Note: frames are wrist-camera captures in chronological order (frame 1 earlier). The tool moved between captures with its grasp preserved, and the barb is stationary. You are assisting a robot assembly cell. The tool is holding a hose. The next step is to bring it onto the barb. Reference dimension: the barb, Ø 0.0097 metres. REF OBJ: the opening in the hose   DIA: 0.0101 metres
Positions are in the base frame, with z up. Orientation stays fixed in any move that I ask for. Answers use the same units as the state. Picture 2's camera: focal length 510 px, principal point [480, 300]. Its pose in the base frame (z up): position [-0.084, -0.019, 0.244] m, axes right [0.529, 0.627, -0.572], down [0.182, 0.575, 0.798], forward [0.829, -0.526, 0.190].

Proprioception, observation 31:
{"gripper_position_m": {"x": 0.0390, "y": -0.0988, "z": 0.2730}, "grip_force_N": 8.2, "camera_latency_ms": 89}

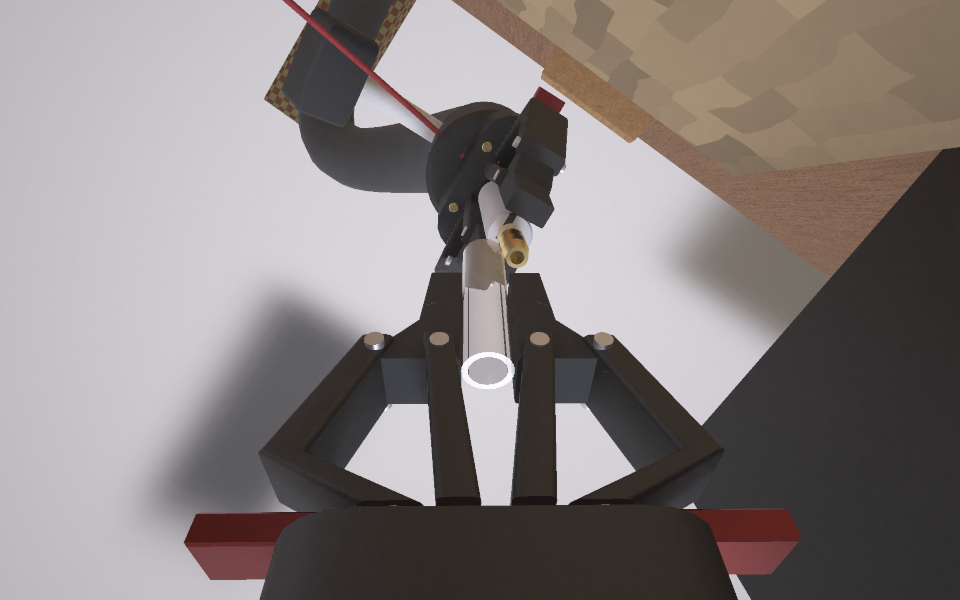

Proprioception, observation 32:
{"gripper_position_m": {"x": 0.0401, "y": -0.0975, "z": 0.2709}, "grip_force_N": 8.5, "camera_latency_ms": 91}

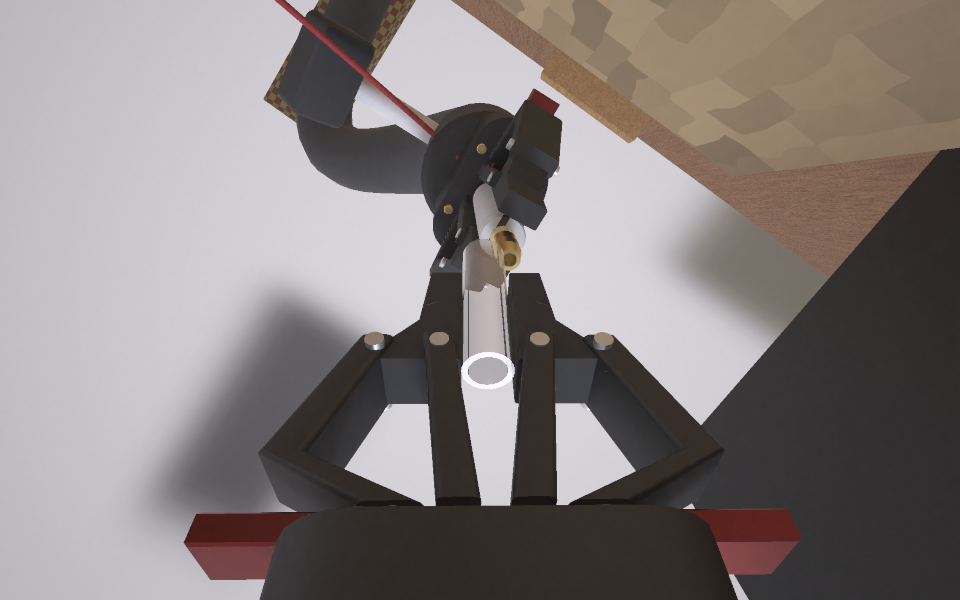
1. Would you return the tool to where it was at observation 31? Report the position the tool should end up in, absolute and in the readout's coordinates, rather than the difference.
{"x": 0.0390, "y": -0.0988, "z": 0.2730}
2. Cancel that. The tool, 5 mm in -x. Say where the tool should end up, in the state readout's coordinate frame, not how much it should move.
{"x": 0.0351, "y": -0.0975, "z": 0.2709}
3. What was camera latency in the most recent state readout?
91 ms
